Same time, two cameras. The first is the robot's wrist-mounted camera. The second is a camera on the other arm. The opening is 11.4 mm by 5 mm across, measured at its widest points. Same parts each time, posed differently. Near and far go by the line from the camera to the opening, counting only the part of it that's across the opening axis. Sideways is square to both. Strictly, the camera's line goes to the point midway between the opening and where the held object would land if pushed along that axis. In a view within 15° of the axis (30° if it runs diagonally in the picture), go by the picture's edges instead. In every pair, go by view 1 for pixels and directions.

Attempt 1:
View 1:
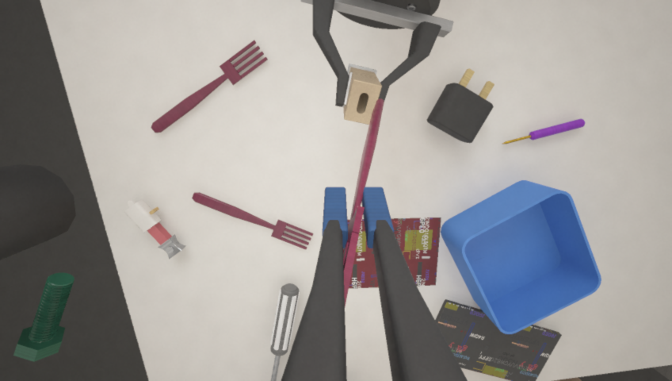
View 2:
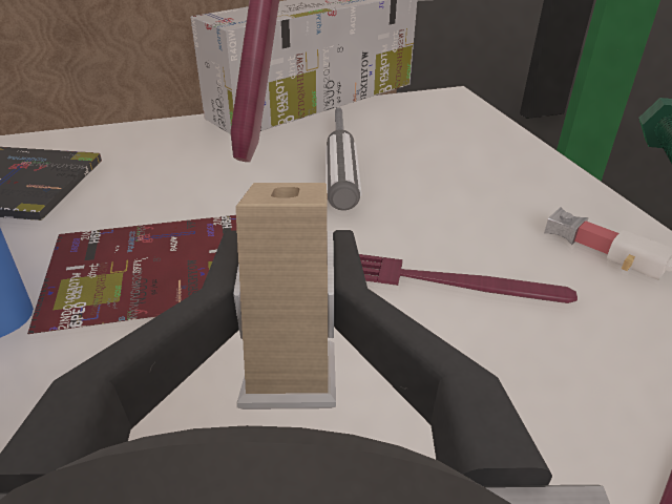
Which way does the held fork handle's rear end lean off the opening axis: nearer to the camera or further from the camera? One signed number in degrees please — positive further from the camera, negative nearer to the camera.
7

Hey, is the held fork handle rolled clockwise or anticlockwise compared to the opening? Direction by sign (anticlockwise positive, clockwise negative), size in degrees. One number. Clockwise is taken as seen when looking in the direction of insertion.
-3

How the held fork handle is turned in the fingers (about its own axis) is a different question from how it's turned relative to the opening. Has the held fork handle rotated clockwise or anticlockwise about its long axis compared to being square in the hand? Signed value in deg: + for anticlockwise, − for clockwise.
-14

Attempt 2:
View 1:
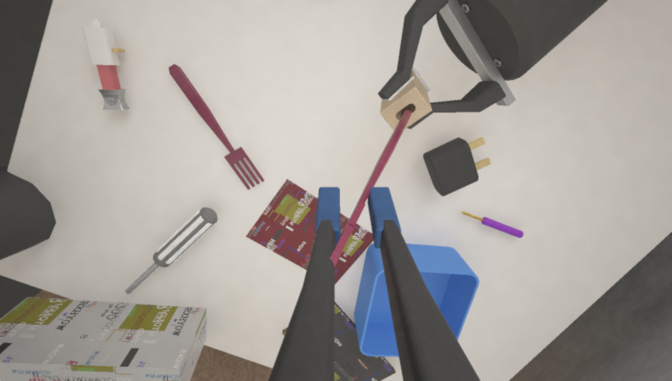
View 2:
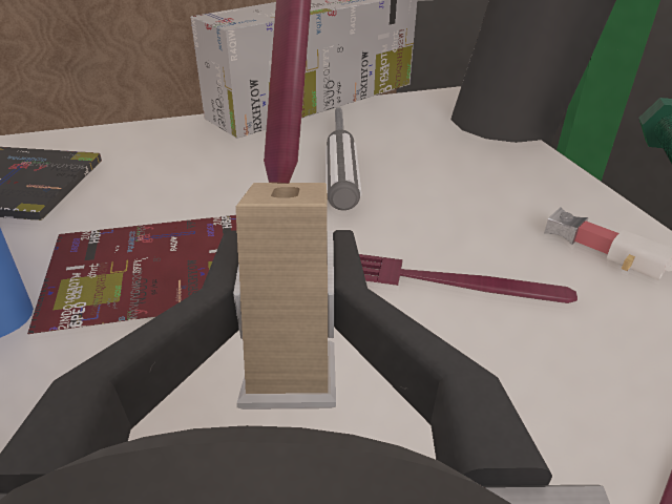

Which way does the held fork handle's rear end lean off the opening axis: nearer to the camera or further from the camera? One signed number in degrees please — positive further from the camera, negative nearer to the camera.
2

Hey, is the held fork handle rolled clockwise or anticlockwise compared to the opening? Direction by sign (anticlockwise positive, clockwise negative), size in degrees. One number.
27

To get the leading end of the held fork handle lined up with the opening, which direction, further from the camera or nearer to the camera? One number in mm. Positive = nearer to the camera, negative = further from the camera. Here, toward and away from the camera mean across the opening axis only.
1

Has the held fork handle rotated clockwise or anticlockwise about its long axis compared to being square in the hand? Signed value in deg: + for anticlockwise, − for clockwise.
-20
